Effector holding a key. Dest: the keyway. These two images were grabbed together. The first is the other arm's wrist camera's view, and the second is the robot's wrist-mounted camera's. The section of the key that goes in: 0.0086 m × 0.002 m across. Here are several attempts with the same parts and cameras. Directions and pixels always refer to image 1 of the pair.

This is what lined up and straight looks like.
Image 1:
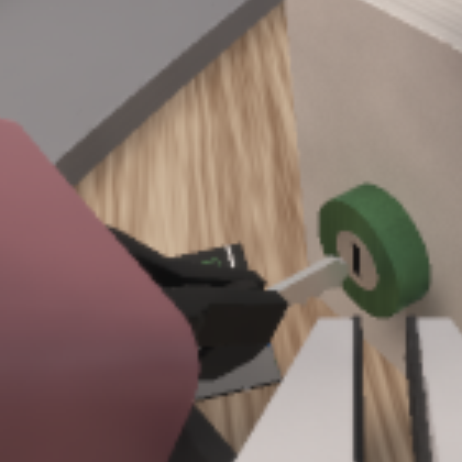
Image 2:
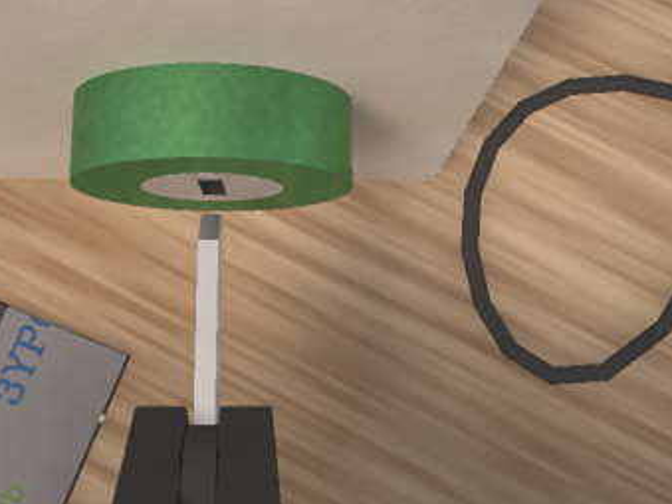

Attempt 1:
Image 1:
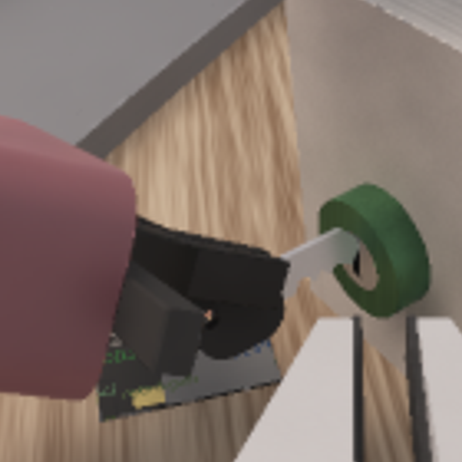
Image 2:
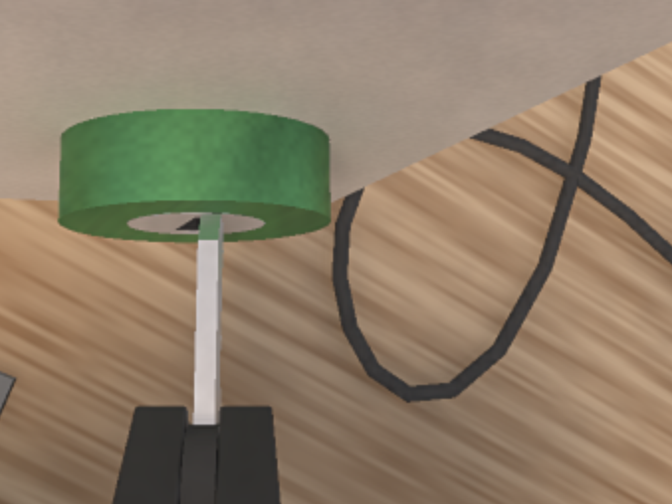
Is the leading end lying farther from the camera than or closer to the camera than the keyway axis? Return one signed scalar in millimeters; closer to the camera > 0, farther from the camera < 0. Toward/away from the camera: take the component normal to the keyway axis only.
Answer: 4.4

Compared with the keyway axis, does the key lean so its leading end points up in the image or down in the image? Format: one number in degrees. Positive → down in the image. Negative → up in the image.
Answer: 1

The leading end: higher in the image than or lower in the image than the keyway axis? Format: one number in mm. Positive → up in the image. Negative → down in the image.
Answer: 3.8

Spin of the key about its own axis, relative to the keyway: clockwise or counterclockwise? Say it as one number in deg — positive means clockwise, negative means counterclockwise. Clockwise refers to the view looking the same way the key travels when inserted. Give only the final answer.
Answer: -19

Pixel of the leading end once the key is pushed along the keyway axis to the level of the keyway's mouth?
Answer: (356, 240)
